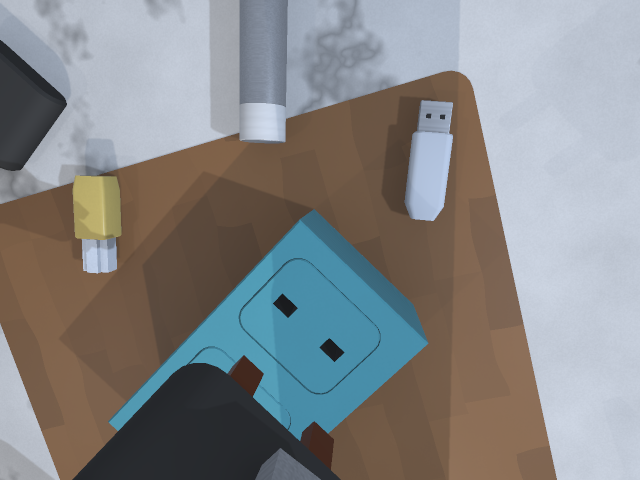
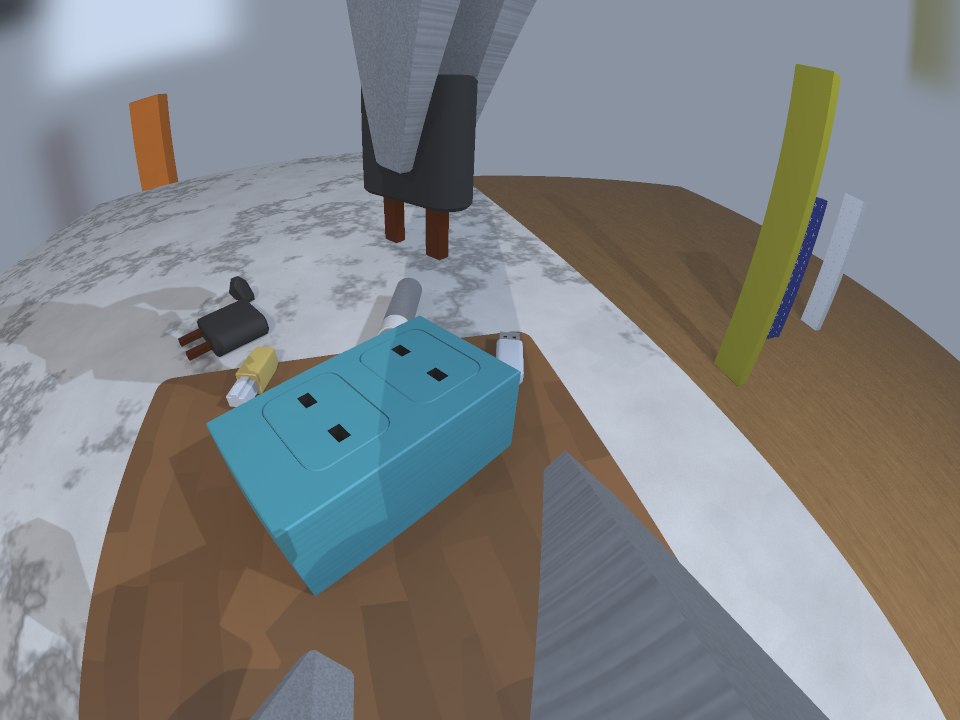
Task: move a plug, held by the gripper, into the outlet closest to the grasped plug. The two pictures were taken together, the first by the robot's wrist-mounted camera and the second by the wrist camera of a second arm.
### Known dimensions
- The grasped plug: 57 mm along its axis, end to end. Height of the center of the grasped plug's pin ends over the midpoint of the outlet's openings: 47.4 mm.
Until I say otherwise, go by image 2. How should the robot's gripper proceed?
It's lined up and straight, so guide it straight in.

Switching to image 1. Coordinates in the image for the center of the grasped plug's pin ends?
(283, 401)

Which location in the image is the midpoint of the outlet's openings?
(308, 328)

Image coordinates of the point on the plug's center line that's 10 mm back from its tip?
(274, 428)

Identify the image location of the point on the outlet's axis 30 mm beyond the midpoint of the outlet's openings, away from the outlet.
(294, 368)

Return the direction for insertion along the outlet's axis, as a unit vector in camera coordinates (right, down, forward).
[0.10, -0.16, 0.98]

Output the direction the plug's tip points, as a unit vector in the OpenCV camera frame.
[0.10, -0.16, 0.98]

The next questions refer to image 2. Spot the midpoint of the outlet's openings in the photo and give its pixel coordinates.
(418, 361)

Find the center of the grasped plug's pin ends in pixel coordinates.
(415, 248)

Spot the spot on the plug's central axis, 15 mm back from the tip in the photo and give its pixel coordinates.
(414, 205)

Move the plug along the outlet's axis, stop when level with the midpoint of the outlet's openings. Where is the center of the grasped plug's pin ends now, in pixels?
(419, 361)

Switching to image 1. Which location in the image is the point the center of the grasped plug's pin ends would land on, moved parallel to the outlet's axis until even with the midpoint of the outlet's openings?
(309, 326)
